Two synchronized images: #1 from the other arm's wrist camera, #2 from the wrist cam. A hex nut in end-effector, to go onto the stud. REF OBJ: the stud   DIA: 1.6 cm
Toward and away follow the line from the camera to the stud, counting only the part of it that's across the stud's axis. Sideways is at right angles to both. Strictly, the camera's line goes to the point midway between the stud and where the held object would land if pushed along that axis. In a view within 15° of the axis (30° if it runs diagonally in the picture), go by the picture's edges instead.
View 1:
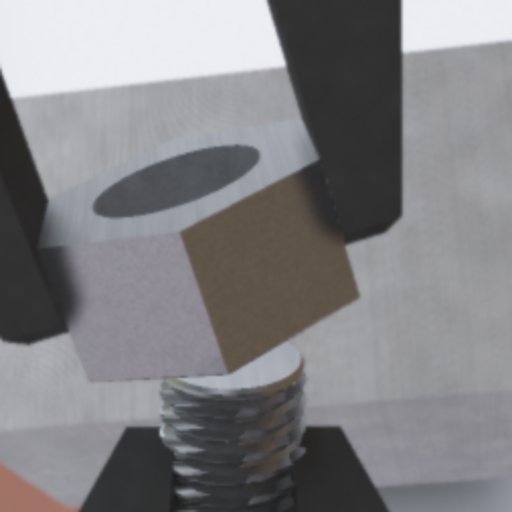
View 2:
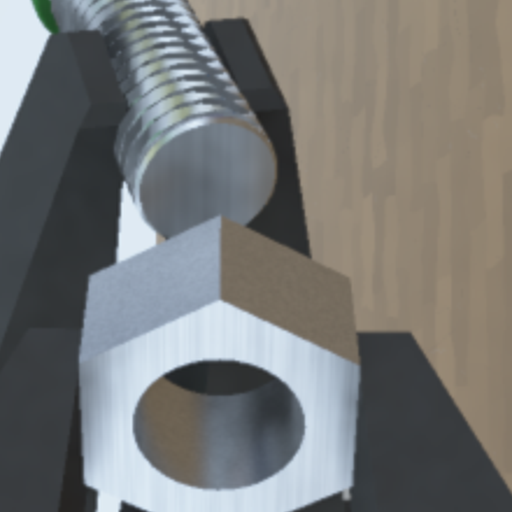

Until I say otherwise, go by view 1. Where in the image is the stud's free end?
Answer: (232, 358)
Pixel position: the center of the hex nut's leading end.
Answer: (220, 311)
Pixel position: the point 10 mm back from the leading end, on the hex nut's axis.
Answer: (188, 215)
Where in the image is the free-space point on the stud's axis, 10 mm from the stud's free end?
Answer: (230, 269)
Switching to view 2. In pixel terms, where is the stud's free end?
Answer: (207, 183)
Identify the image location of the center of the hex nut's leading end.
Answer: (219, 334)
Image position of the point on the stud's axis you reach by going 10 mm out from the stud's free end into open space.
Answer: (235, 239)
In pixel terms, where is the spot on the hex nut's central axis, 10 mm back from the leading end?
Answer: (219, 400)
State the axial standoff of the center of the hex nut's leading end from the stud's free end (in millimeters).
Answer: 10.2
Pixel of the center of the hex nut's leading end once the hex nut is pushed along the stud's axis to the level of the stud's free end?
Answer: (193, 275)
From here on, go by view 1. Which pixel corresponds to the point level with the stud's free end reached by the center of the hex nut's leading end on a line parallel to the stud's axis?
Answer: (222, 408)
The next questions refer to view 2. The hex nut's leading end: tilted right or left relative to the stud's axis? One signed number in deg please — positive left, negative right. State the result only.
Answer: -15
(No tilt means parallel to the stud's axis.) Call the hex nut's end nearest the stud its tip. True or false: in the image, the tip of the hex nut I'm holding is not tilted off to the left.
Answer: True
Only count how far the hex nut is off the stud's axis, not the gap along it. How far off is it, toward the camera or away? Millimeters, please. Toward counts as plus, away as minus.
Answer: -10.1 mm
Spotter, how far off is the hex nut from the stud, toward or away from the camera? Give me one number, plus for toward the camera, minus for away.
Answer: -10.1 mm
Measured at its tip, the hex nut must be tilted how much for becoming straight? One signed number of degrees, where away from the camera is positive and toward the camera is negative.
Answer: -6°
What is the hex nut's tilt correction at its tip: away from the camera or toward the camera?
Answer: The tip needs 6° toward the camera.
